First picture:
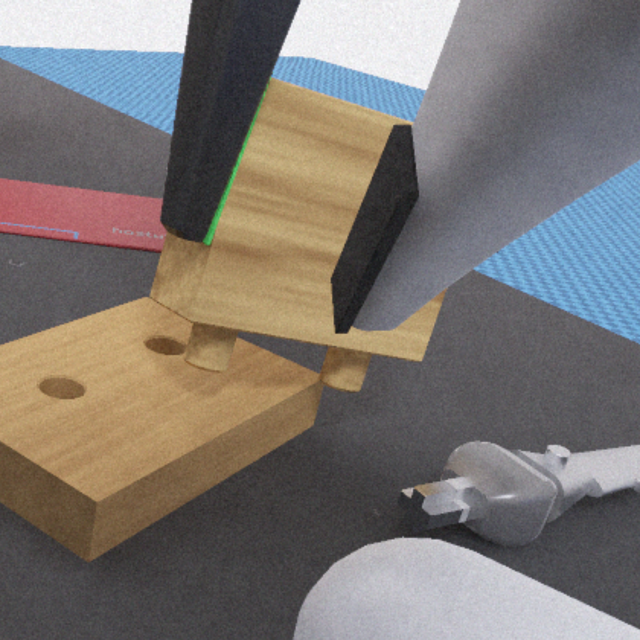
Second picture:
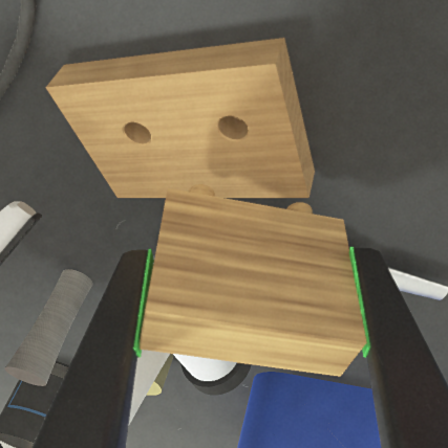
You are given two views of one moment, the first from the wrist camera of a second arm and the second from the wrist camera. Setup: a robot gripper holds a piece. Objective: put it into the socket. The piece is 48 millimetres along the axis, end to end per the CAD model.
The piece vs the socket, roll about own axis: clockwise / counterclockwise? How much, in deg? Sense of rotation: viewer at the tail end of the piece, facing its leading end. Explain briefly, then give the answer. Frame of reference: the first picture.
Across its leading end, its midline runs from [185, 363] to [354, 389]
Matched to the socket, that would run from [220, 381] to [318, 373]
So it's rolled about 28° clockwise
=> 28 degrees clockwise

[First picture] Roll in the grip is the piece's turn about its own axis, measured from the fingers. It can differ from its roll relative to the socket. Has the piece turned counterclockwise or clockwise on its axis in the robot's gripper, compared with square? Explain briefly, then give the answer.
Across its leading end, its midline runs from [185, 363] to [354, 389]
Square in the fingers, that would run from [201, 372] to [337, 381]
So it's rolled about 14° clockwise
=> Clockwise

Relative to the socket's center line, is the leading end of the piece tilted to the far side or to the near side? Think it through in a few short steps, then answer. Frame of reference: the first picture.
If it were straight, the piece would be seen about 65° from end-on
It's seen about 79° from end-on
Its tail end leans 79 - 65 = 14° to the far side, so its leading end points to the near side
=> Near side
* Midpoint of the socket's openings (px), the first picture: [117, 364]
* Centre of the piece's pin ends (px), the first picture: [273, 377]
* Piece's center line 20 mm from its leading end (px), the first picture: [307, 269]
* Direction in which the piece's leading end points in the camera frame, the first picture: [-0.24, 0.94, 0.23]
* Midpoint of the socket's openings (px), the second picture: [182, 131]
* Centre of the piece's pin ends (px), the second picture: [250, 201]
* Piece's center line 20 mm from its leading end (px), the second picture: [250, 253]
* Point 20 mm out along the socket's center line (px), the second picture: [157, 184]
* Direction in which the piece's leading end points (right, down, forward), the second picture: [0.03, -0.69, 0.72]
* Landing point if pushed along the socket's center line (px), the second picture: [253, 192]
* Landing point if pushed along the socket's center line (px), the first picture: [269, 395]
